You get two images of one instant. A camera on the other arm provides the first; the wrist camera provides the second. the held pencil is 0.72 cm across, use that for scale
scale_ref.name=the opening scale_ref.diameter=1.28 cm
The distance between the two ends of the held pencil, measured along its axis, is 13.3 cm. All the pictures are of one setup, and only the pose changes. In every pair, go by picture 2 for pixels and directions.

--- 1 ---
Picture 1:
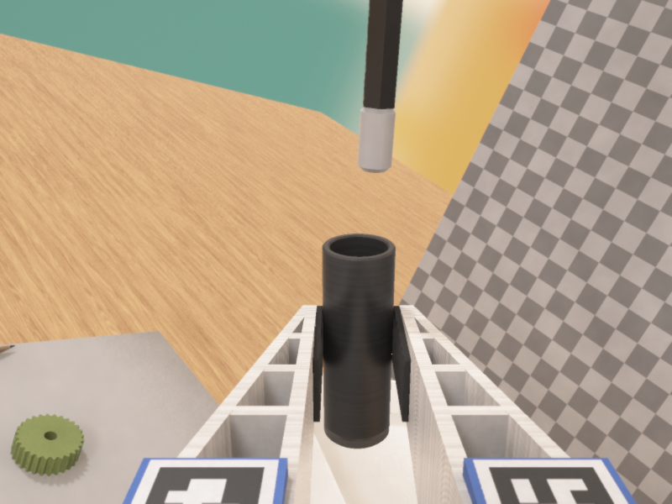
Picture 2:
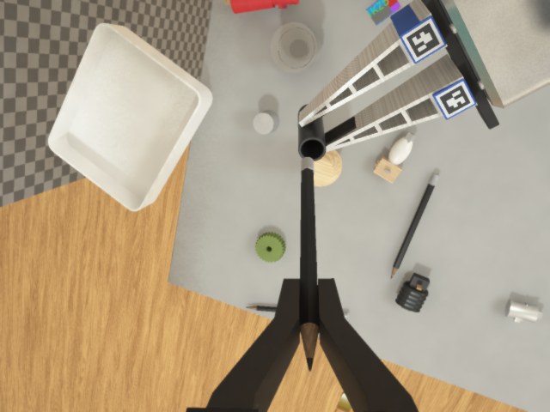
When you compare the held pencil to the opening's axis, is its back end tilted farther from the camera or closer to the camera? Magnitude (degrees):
Closer, 3°
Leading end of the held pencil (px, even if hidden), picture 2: (307, 162)
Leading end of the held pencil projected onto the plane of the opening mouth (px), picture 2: (306, 147)
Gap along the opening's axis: 16.4 mm

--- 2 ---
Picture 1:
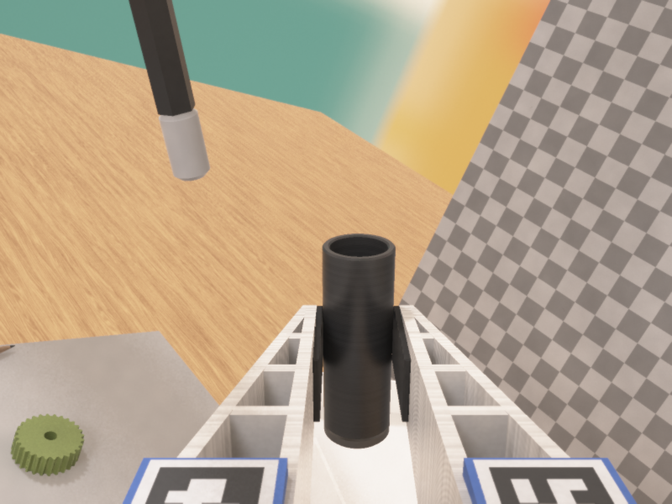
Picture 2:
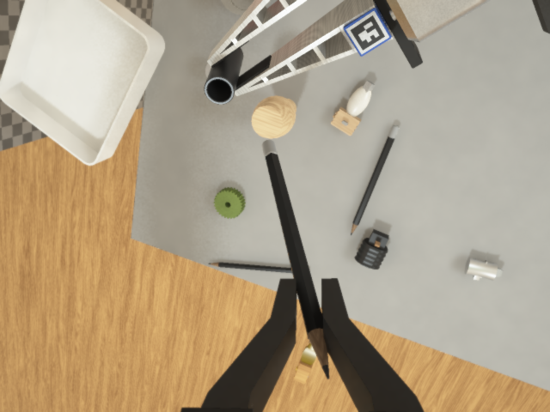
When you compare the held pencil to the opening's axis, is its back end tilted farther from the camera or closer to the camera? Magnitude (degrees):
Closer, 3°
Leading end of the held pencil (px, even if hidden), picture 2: (268, 144)
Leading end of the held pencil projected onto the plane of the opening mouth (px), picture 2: (270, 126)
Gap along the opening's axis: 18.0 mm
